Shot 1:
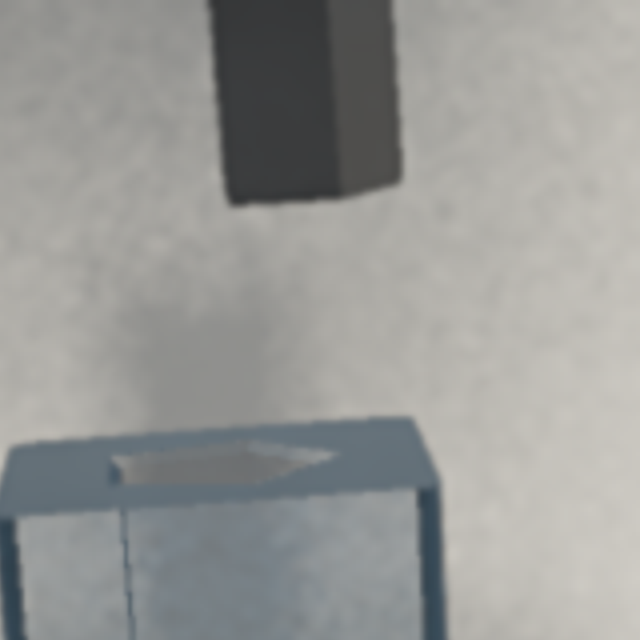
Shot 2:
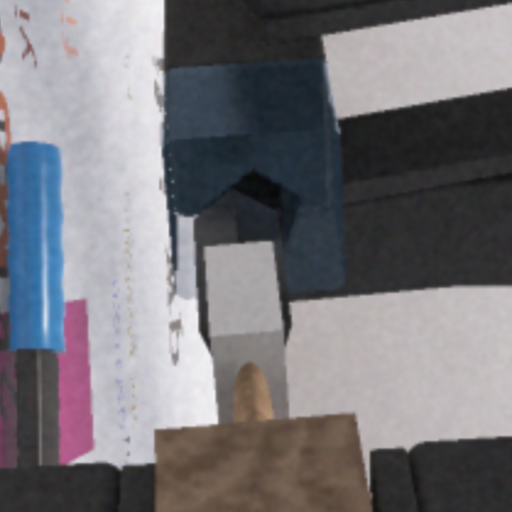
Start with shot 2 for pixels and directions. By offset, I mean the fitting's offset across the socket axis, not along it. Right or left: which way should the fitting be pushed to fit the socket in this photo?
It should be pushed to the right.
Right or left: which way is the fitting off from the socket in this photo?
It's off to the left.
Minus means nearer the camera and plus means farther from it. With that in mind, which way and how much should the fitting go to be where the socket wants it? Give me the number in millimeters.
+3.5 mm
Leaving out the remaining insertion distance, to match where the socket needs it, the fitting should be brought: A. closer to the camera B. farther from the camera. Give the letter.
B
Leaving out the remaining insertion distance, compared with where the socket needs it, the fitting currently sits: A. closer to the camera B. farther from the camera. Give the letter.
A
